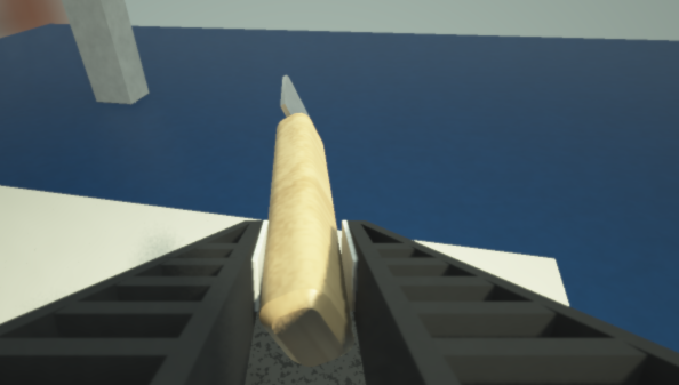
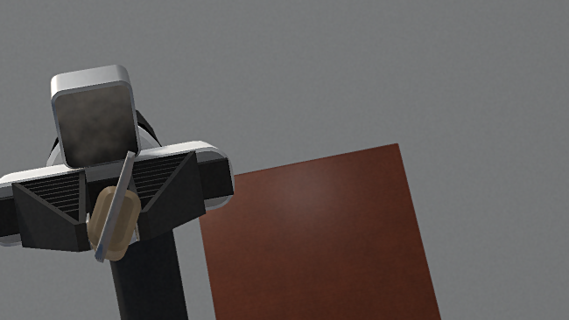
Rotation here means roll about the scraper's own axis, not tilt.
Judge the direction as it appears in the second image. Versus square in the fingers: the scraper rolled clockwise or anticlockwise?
Clockwise
